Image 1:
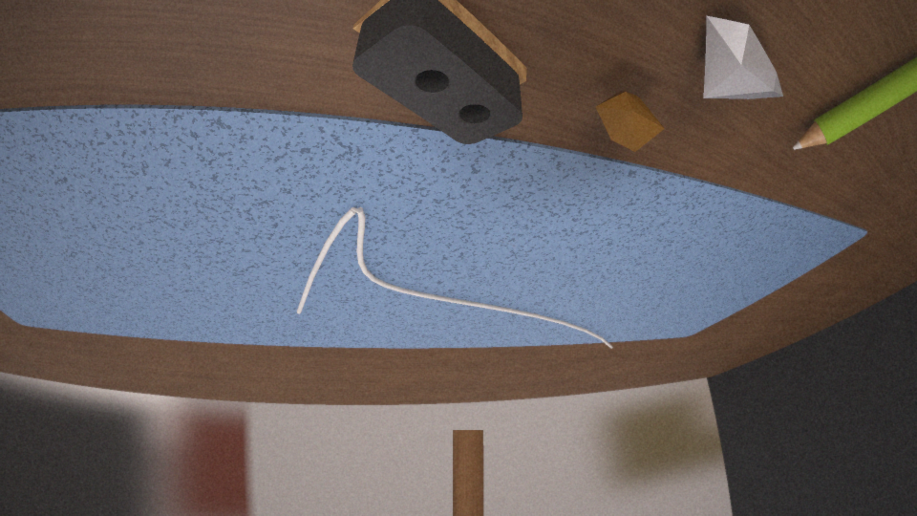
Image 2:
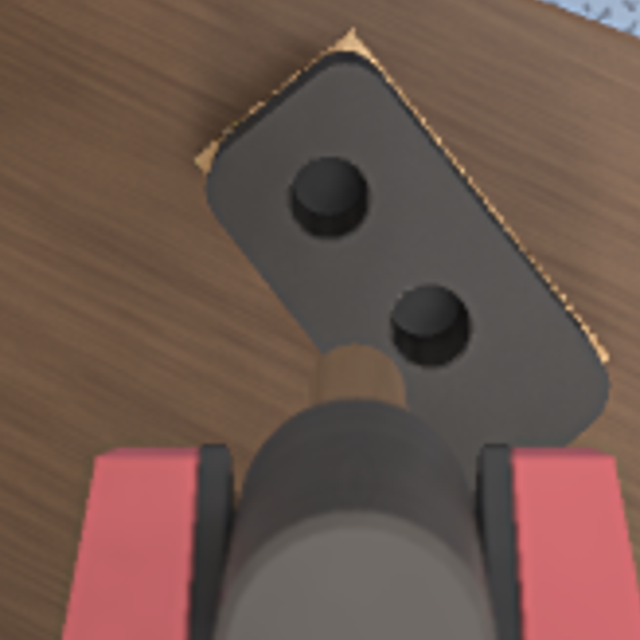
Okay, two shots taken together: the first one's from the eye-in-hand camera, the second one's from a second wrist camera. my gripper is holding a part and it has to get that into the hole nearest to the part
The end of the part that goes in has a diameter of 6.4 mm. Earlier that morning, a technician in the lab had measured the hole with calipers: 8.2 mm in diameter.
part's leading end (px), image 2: (355, 396)
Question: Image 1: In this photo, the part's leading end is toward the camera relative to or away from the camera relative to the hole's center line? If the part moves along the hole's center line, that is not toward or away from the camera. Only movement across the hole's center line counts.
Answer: away
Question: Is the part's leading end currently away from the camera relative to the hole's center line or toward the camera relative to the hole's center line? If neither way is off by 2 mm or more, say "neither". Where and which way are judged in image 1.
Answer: neither
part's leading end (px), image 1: (468, 430)
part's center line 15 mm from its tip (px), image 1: (468, 500)
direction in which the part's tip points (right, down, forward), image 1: [0.00, -0.93, 0.36]
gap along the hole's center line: 77.7 mm
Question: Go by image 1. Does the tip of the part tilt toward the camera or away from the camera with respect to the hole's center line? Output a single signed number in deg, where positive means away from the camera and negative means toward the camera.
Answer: +1
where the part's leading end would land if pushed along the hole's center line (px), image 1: (469, 117)
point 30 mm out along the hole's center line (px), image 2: (330, 258)
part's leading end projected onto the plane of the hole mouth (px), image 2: (342, 187)
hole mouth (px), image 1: (474, 115)
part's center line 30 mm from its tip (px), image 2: (355, 578)
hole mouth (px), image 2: (329, 198)
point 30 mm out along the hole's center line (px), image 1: (475, 216)
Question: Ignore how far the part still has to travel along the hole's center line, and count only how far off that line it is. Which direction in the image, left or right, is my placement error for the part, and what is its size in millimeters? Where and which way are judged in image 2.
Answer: Right, 1.3 mm
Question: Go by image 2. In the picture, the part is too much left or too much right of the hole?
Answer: Too much right
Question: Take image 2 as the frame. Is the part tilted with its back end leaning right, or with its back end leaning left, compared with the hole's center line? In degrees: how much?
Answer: left, 1 deg
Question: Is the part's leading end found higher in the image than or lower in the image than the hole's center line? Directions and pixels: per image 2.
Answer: higher
